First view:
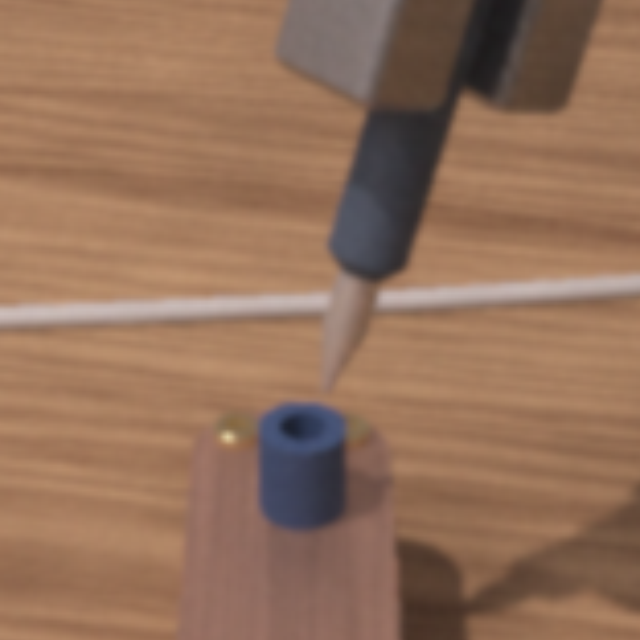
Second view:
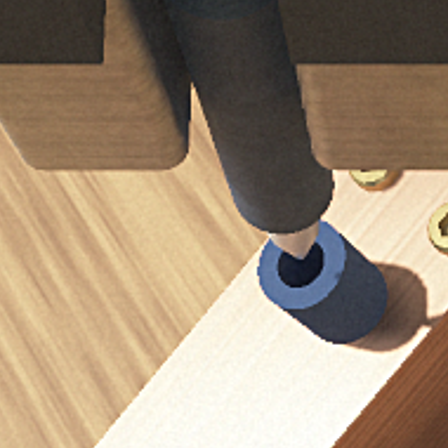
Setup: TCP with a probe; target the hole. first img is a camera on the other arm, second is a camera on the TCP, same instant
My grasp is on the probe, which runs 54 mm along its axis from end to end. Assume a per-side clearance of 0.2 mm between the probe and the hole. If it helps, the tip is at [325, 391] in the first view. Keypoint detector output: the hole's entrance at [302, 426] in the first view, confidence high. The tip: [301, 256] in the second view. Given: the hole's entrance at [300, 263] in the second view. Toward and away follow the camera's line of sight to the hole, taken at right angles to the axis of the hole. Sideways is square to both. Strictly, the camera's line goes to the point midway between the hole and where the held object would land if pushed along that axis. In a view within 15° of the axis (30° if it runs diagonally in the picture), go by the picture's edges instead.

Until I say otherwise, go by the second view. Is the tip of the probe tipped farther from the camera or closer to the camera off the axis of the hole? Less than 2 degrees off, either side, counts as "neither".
farther

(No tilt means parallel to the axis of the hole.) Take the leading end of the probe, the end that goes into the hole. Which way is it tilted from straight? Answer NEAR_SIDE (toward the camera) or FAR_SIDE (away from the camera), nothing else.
FAR_SIDE

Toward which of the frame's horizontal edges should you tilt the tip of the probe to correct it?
Toward the top edge

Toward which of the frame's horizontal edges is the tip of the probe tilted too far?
Toward the bottom edge

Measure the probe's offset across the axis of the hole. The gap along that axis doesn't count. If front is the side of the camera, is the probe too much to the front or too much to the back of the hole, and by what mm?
Too much to the front, 3 mm.

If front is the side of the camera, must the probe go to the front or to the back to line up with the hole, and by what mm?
To the back, 3 mm.
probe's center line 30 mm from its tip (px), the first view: [402, 140]
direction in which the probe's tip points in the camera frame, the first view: [-0.28, 0.88, 0.37]
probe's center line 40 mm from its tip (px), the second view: [247, 50]
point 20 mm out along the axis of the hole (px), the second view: [203, 181]
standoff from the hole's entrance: 4 mm
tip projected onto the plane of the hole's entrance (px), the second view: [320, 272]
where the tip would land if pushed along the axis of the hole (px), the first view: [325, 423]

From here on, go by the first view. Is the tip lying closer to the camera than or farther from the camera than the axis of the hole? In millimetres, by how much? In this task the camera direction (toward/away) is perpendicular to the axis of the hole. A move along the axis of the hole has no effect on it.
farther, 1 mm

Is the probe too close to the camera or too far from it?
Too far
